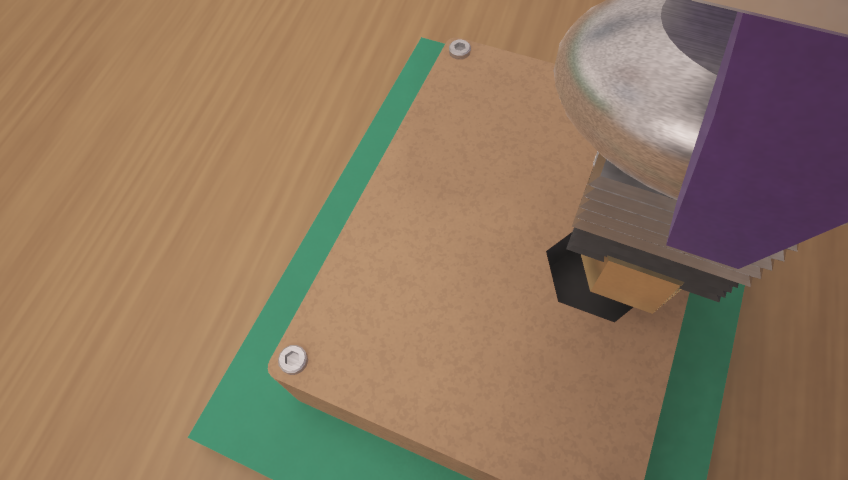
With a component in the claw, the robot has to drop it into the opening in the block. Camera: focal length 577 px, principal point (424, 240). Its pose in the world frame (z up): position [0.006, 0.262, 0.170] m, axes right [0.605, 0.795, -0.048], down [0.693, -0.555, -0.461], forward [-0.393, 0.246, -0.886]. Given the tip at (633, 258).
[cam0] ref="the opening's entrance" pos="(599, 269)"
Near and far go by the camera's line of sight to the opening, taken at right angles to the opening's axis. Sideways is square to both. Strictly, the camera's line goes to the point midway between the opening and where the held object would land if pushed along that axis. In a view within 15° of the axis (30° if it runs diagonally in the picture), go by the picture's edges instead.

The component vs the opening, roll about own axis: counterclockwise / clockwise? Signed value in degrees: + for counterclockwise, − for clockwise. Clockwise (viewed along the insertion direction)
0
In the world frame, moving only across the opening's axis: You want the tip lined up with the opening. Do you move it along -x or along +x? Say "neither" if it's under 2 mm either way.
-x
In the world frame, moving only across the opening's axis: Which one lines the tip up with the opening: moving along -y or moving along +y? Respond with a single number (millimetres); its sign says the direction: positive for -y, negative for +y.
2.0
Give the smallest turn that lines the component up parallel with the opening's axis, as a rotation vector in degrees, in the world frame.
[-2, -2, 0]
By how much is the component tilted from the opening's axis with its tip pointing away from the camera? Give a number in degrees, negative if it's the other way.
2
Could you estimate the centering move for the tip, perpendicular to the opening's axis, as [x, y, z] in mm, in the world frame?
[-5.0, -2.0, 0.0]
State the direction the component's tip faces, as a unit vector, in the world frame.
[-0.03, 0.03, -1.00]
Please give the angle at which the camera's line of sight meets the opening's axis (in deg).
28°
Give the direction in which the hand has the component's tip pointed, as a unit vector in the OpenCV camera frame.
[0.06, 0.42, 0.91]
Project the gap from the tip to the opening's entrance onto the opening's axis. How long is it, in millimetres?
12.2 mm
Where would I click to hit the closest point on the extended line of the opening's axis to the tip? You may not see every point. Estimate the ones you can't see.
(611, 248)
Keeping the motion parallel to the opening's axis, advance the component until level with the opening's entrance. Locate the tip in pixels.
(620, 279)
